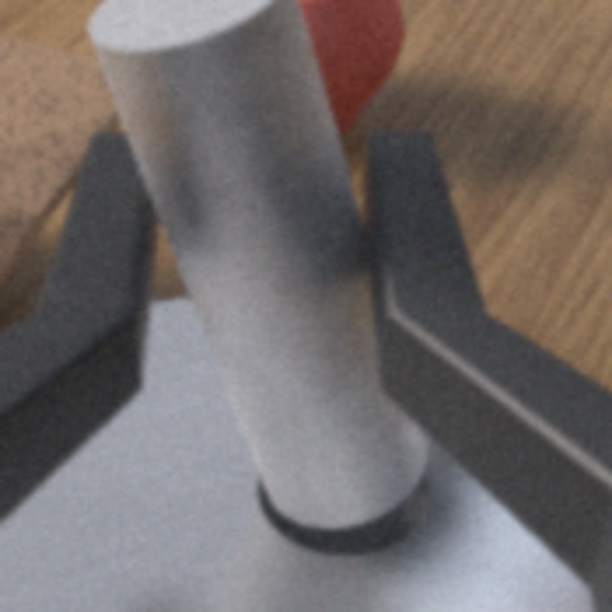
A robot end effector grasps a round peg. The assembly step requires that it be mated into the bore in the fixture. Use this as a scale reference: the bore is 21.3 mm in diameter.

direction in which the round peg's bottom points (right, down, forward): [0.28, 0.83, 0.48]
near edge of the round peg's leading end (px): (341, 527)

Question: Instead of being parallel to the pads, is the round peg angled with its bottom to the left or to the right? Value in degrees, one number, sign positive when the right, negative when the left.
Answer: 16
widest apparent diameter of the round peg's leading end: 163 px
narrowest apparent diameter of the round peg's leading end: 113 px

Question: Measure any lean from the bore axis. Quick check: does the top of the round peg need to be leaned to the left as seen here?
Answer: No.

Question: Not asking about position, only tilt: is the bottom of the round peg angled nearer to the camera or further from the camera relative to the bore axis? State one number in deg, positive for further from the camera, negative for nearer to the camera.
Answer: 0
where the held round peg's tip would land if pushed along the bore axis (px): (343, 490)
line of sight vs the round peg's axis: 45 degrees
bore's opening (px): (343, 489)
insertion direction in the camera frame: [0.01, 0.85, 0.53]
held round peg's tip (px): (345, 465)
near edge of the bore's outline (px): (339, 556)

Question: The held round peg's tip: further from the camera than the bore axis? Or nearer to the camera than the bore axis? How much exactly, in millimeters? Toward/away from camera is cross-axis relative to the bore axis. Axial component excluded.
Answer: 0 mm
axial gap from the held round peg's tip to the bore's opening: 4 mm
